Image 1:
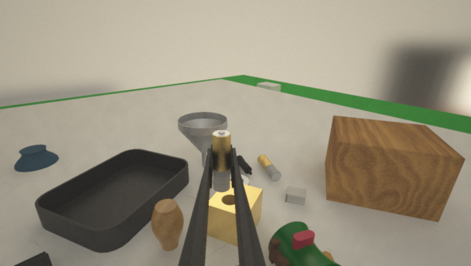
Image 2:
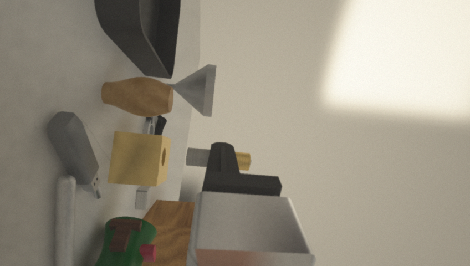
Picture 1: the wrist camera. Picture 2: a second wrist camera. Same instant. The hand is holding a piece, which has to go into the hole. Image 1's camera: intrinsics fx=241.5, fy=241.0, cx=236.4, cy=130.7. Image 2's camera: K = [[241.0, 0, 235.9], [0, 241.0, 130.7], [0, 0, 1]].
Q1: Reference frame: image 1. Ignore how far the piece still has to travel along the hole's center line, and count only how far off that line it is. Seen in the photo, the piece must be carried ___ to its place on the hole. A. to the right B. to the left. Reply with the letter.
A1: A

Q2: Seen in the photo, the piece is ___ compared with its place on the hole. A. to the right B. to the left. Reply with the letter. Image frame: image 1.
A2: B

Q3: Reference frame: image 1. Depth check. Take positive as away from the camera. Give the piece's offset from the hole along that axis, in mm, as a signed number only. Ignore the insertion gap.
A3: -9.5

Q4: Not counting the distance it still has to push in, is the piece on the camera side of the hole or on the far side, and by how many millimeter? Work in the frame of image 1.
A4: On the camera side, 9.5 mm.

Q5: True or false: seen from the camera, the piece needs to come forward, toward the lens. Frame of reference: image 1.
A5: False
